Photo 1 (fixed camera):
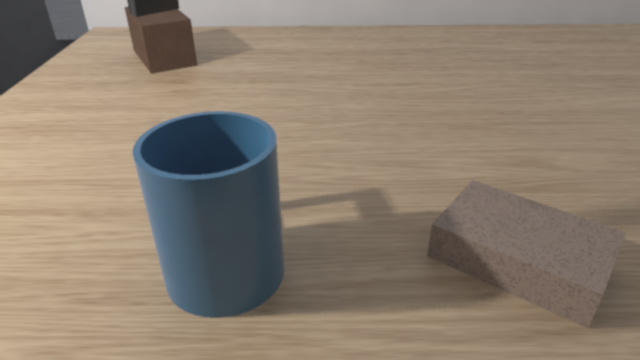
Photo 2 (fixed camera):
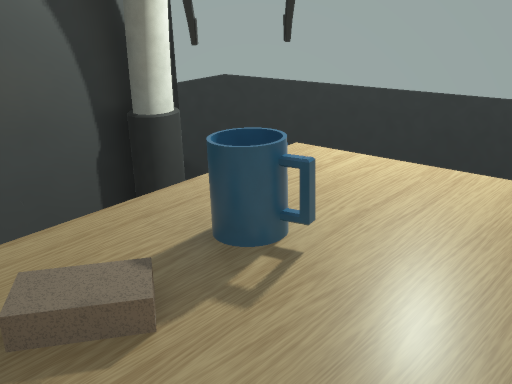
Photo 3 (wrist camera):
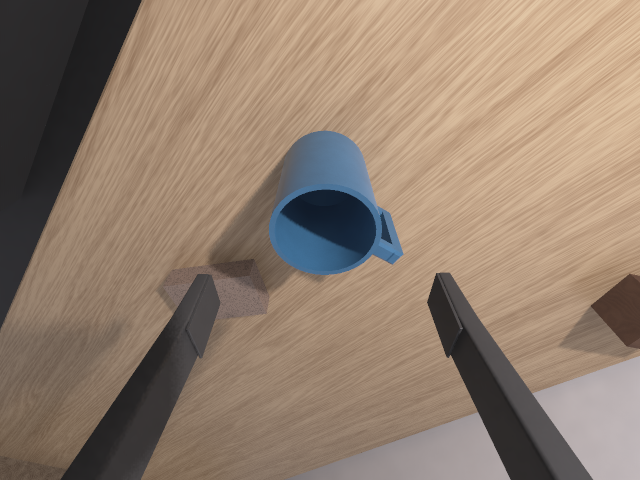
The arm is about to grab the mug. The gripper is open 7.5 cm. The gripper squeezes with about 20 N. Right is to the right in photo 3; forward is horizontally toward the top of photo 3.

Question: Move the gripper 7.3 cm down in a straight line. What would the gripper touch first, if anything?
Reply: Nothing
